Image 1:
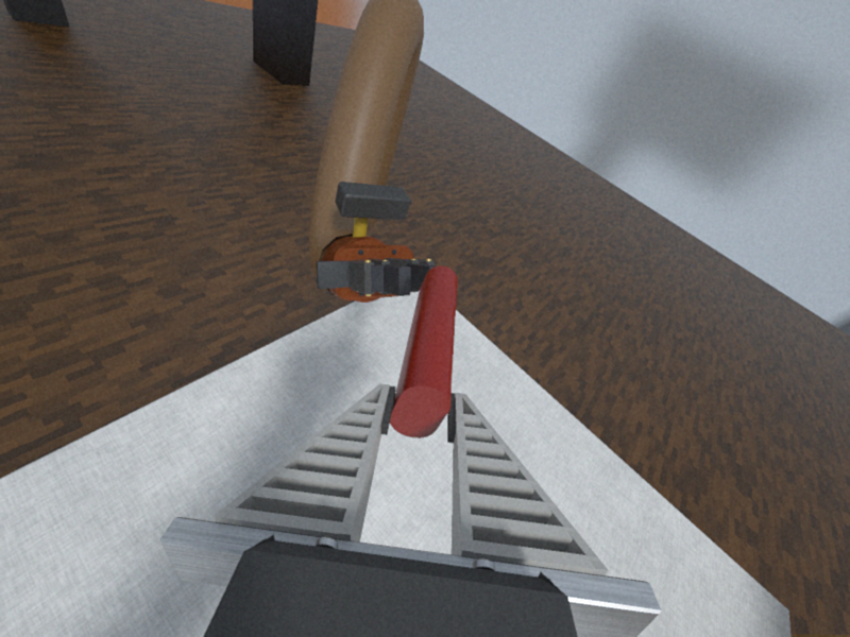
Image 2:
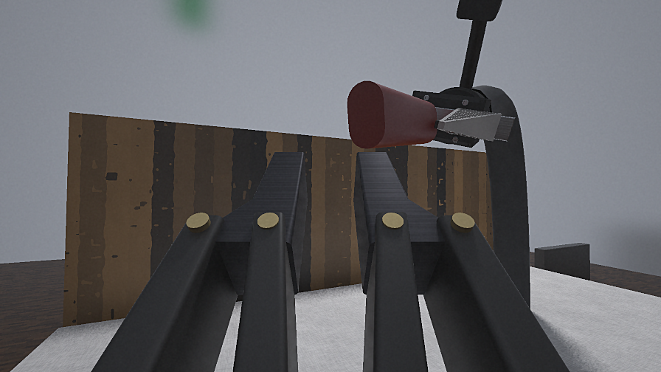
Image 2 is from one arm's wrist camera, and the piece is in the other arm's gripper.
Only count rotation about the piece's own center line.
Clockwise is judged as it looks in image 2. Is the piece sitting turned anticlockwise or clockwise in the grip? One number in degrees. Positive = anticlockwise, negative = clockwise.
16
